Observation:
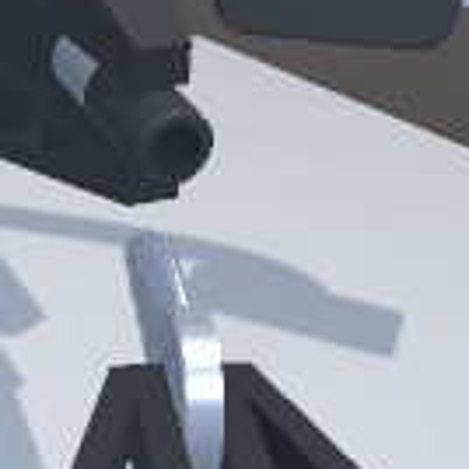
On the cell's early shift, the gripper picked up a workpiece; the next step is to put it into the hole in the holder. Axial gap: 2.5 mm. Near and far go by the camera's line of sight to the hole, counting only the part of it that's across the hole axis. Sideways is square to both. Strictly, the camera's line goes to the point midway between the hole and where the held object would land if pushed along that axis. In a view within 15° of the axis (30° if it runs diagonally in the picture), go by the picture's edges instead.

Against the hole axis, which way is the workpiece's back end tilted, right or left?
Left

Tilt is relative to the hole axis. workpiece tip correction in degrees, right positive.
-12

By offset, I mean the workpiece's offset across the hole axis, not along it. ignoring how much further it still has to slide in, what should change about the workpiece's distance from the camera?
make it closer

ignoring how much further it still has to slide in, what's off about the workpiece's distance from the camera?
it's too far

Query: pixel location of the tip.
[149, 250]

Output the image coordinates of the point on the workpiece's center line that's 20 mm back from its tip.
[178, 375]

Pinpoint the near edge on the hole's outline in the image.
[160, 132]

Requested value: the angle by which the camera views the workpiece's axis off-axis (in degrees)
33

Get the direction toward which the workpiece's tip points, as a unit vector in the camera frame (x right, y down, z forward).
[0.01, -0.61, 0.79]

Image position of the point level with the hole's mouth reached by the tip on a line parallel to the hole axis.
[139, 237]

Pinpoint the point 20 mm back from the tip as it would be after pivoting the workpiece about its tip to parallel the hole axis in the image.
[239, 367]
